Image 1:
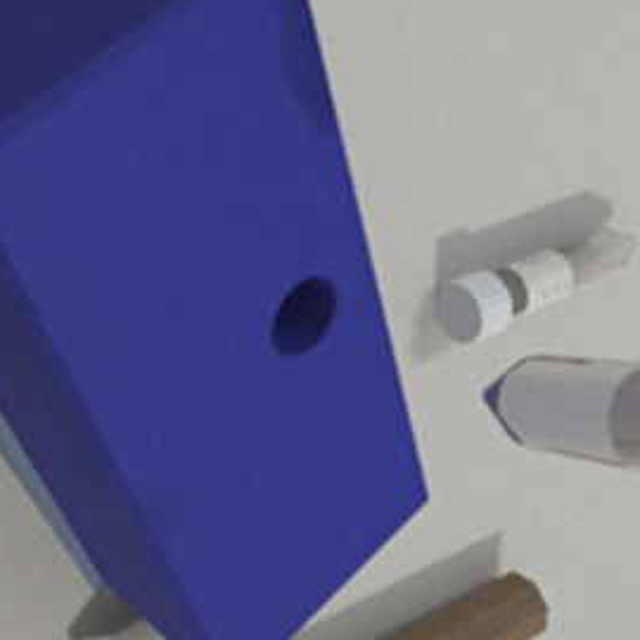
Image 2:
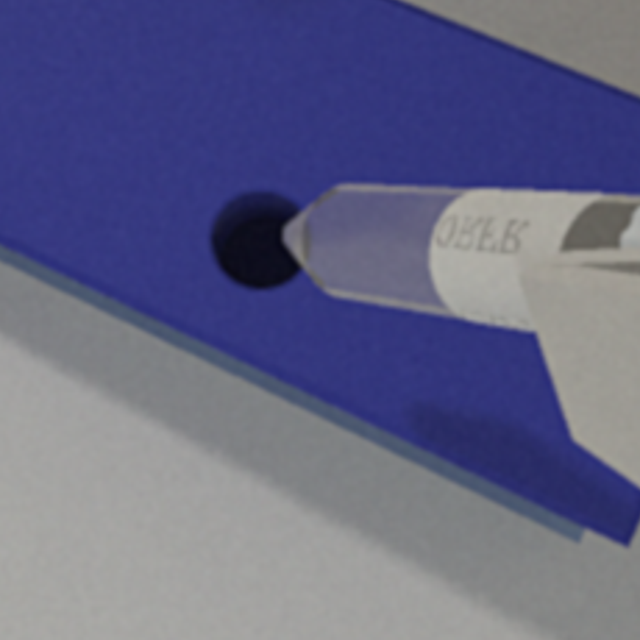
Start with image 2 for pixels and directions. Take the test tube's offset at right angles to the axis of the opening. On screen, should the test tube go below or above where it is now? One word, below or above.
above

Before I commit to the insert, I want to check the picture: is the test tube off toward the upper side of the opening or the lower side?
It's off toward the lower side in the picture.

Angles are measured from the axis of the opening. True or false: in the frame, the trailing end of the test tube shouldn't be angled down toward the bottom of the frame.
True

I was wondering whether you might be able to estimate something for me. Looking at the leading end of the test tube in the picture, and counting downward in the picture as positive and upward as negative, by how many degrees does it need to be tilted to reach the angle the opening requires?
+9°

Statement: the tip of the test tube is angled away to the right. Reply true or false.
false

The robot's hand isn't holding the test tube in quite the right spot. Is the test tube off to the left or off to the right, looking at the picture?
It's off to the right.

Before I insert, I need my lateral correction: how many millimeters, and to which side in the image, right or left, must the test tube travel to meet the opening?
3 mm, left

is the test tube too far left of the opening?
no
